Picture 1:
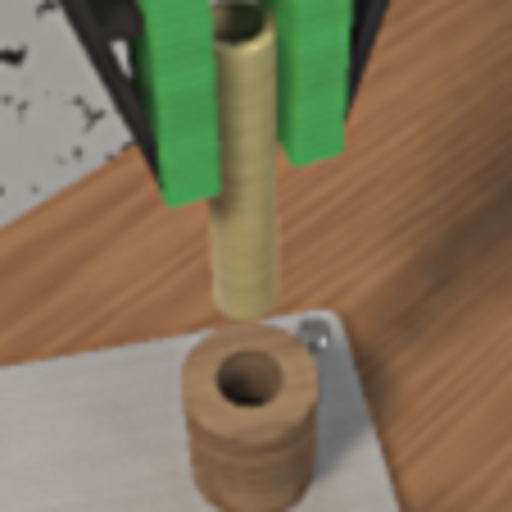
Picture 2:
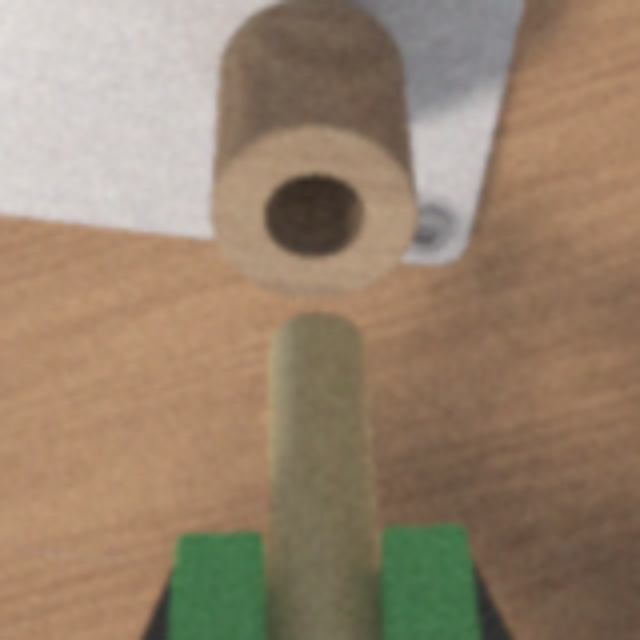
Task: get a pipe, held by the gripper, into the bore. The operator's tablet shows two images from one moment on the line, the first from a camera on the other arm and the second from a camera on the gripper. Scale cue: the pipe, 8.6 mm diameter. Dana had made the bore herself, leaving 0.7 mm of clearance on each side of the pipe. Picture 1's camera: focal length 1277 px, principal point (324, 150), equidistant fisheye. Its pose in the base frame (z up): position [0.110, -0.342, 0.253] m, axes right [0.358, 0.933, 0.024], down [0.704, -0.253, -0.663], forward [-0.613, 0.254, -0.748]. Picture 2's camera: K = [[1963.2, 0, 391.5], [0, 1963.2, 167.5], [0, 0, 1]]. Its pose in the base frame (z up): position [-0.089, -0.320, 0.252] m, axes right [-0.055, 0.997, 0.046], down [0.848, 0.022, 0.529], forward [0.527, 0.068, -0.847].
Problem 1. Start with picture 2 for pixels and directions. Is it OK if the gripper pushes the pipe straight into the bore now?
Yes. It's lined up and straight, so guide it straight in.
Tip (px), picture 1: (245, 293)
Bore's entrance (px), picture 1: (249, 378)
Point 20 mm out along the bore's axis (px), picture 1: (246, 299)
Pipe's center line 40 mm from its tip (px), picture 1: (237, 79)
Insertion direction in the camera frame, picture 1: [-0.02, 0.66, 0.75]
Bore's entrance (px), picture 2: (314, 216)
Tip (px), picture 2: (317, 350)
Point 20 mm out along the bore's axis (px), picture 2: (317, 340)
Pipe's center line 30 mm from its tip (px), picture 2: (323, 593)
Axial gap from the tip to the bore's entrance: 21.4 mm
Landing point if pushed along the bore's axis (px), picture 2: (314, 216)
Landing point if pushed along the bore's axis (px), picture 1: (249, 378)
